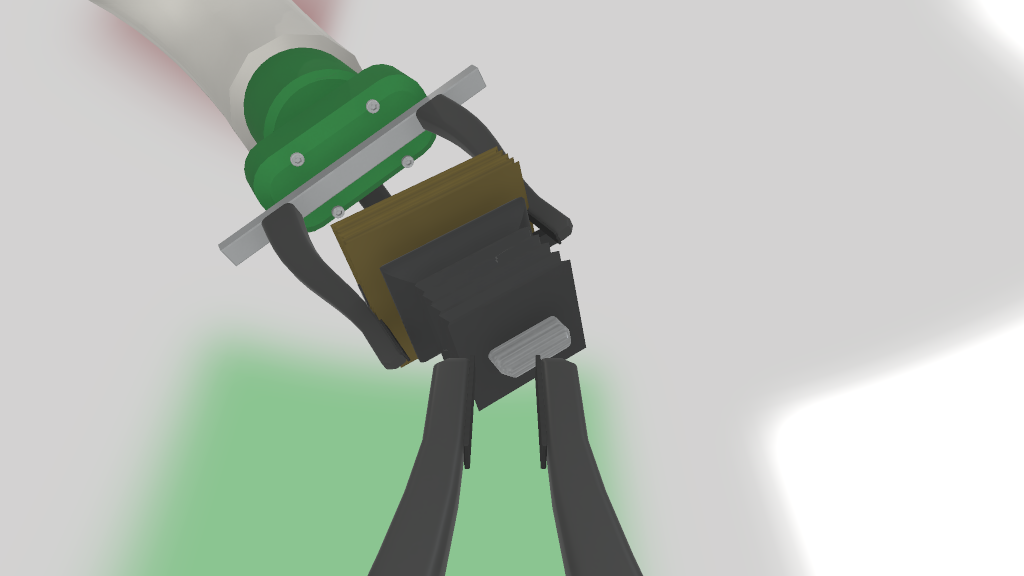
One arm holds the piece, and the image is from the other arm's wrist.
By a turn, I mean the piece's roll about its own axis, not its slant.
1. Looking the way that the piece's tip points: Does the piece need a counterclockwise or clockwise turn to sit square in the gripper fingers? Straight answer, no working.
clockwise
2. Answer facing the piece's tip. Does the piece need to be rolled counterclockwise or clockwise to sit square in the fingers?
counterclockwise
